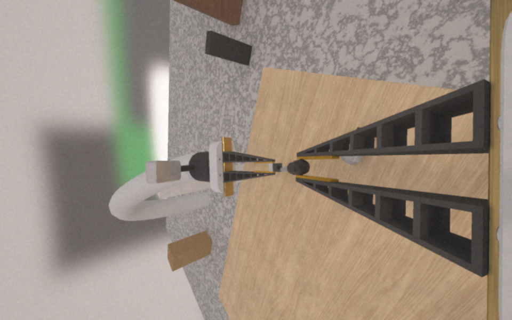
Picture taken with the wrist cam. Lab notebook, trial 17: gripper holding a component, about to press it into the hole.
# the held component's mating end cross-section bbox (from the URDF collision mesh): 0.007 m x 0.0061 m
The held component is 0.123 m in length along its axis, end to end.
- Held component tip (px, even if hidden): (282, 169)
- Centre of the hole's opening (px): (278, 167)
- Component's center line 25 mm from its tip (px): (284, 169)
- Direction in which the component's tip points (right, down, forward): [-0.01, 0.07, 1.00]
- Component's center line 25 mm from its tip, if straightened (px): (290, 170)
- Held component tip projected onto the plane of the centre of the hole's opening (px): (278, 169)
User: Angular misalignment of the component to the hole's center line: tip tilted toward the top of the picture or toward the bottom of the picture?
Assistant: Down
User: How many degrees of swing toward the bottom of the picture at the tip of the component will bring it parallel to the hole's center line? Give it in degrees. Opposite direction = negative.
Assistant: -2
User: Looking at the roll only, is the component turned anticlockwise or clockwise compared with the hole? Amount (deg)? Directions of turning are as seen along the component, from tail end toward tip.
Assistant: Hard to tell from this view: probably between 49° clockwise and 12° anticlockwise. I'd look again from closer, or from another side.
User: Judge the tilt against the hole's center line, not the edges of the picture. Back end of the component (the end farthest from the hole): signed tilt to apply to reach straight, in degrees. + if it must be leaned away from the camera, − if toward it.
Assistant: 21°
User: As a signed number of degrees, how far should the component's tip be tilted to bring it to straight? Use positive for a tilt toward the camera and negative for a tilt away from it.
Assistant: +21°
